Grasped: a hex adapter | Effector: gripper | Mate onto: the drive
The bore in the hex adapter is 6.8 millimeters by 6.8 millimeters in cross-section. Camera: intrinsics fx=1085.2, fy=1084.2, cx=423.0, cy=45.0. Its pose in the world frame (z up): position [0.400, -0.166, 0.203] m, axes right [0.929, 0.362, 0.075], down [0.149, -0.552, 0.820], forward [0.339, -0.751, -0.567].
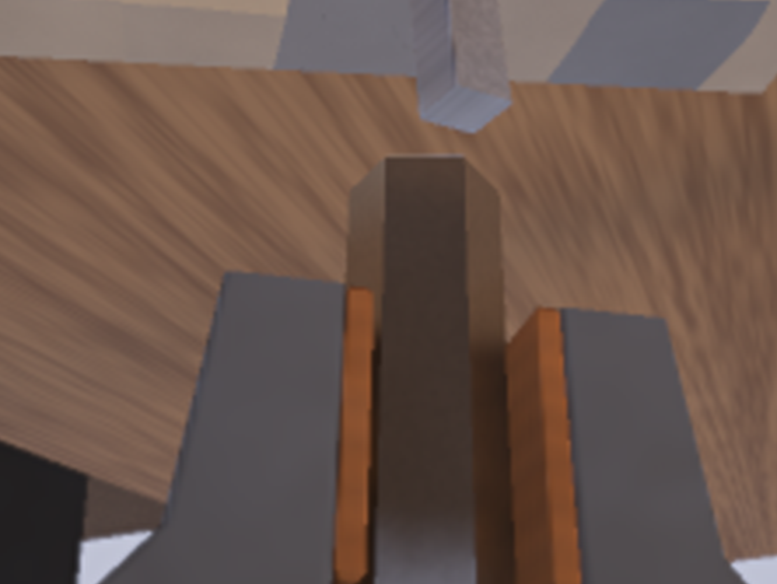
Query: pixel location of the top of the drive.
(465, 110)
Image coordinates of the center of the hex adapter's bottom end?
(424, 188)
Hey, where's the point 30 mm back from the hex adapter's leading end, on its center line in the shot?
(424, 542)
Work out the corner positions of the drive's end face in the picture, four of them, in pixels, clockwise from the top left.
(417, 118), (456, 84), (514, 101), (473, 133)
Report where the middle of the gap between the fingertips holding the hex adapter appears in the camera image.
(423, 344)
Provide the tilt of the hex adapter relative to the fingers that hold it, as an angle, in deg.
0 degrees
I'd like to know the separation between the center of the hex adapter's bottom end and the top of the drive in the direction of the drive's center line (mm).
5.6 mm
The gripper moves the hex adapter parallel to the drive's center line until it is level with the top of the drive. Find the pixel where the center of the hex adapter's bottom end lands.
(419, 134)
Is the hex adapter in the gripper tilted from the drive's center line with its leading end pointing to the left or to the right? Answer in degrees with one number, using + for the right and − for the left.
4
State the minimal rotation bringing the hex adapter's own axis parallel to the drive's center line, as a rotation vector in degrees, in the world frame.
[1, 5, 0]
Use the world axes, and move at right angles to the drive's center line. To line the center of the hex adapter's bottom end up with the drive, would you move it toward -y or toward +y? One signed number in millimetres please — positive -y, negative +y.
-5.2
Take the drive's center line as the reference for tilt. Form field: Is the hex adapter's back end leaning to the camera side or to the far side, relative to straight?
The back end leans 3° to the camera side.
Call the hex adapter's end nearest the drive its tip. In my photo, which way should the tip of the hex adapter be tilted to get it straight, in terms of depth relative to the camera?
Toward the camera
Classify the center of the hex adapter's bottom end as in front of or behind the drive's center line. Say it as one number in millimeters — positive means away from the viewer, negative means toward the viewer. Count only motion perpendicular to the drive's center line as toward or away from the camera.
3.6
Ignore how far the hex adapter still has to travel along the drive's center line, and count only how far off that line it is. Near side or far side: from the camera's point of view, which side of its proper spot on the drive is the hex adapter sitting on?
Far side
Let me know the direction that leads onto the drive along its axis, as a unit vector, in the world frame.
[0.00, 0.00, -1.00]
